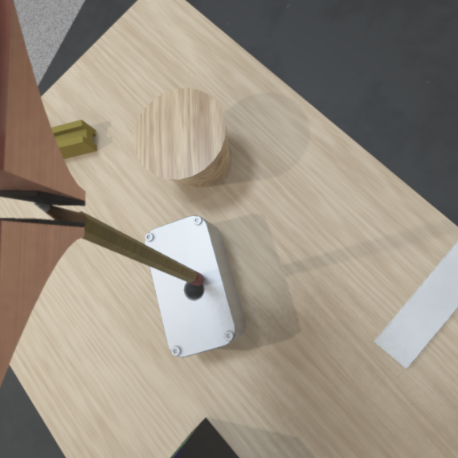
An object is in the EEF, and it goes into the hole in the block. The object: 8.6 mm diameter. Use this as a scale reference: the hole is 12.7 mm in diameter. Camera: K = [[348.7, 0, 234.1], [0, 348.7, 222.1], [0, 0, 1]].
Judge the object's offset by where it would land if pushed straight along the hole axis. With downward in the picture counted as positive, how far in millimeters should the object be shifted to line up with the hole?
+6 mm

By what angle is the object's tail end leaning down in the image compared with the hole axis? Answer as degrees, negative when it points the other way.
-7.9

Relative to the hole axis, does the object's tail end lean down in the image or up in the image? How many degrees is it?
Up, 7.9 deg

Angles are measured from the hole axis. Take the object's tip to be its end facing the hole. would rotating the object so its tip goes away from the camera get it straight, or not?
yes

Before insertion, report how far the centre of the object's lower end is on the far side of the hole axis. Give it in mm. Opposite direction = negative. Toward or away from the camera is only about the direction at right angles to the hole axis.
-4

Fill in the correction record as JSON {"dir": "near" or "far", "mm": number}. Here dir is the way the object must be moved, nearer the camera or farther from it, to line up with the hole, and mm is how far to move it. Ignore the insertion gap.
{"dir": "far", "mm": 4}

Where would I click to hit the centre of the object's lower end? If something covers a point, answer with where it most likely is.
(198, 279)

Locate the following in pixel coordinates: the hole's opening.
(194, 289)

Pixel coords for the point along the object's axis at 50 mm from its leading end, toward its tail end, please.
(165, 264)

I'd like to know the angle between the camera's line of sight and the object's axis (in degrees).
22.4 deg

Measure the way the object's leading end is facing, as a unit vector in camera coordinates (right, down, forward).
[0.25, 0.31, 0.92]

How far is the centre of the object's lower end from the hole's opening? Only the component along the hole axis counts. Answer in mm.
3 mm

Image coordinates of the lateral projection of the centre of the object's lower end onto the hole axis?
(193, 289)

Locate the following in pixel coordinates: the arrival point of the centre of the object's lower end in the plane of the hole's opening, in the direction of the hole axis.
(199, 279)

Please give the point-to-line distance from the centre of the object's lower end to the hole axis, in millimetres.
7 mm
